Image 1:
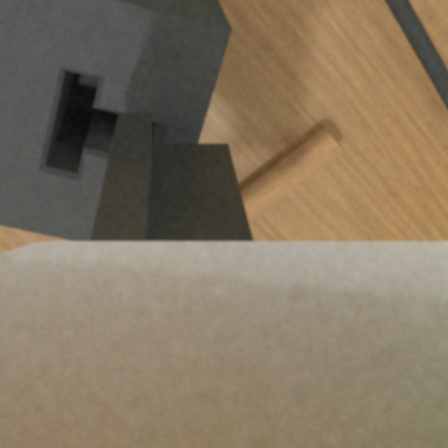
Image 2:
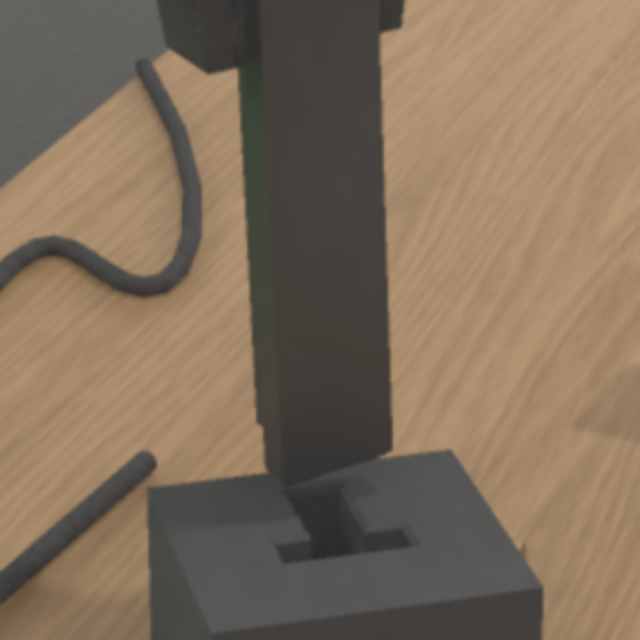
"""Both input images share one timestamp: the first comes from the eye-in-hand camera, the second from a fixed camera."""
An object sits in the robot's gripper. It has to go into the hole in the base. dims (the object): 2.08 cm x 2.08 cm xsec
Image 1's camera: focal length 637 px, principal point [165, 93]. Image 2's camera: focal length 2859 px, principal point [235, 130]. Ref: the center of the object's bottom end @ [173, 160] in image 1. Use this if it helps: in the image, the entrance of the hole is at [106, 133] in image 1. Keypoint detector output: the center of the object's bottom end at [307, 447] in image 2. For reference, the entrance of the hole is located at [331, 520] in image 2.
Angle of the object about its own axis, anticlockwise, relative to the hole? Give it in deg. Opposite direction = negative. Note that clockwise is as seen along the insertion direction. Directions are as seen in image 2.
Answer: 14

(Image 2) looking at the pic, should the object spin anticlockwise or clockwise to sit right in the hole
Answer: clockwise
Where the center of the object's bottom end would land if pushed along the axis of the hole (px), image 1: [173, 147]

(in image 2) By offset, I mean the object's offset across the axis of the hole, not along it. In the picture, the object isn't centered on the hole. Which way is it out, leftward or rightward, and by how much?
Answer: Leftward, 3.9 mm
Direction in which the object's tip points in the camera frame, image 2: [0.05, 0.92, 0.39]
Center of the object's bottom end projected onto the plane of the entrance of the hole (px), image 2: [308, 480]

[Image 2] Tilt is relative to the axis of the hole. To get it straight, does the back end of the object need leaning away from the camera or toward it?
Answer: Away from the camera

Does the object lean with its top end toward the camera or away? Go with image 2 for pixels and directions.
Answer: toward

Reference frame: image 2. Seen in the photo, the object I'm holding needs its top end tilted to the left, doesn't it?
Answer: No

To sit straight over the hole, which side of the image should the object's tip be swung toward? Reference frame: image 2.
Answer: Left
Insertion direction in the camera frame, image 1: [-0.01, -0.33, 0.94]
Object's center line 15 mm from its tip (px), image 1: [174, 194]
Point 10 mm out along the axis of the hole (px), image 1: [101, 154]
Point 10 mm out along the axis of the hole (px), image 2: [331, 465]

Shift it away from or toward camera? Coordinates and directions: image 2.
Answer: Toward

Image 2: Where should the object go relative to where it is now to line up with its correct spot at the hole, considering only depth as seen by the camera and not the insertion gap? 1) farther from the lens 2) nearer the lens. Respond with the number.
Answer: 2

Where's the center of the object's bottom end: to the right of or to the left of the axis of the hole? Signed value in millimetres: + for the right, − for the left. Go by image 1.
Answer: 13.8

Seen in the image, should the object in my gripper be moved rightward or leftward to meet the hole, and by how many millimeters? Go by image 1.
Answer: Leftward, 13.8 mm
